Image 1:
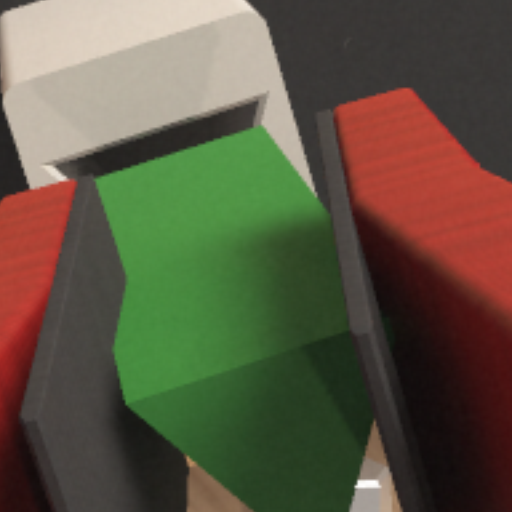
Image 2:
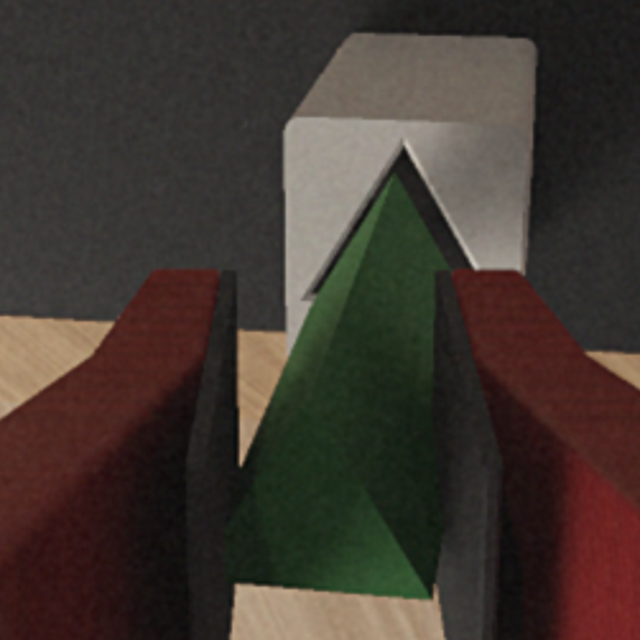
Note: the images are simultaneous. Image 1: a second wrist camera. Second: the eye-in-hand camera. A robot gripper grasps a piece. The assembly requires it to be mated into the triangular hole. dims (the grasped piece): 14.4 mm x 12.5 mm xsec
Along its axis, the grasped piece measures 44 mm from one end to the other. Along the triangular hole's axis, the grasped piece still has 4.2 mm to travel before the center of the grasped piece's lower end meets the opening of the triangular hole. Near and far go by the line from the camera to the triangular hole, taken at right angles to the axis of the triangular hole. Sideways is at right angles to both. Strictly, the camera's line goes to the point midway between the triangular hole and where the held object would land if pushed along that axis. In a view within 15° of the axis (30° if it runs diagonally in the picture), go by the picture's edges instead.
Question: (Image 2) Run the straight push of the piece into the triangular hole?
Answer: Yes. It's lined up and straight, so guide it straight in.
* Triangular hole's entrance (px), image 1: (175, 191)
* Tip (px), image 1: (185, 206)
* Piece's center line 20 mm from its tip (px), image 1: (222, 288)
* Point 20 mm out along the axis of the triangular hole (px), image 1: (209, 268)
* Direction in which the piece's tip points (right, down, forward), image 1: [-0.14, -0.20, 0.97]
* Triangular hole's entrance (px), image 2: (402, 251)
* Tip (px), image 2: (393, 266)
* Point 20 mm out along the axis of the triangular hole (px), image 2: (373, 340)
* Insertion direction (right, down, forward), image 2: [0.16, -0.33, 0.93]
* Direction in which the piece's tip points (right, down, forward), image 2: [0.16, -0.33, 0.93]
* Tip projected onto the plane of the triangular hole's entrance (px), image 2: (399, 249)
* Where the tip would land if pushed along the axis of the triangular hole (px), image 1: (178, 192)
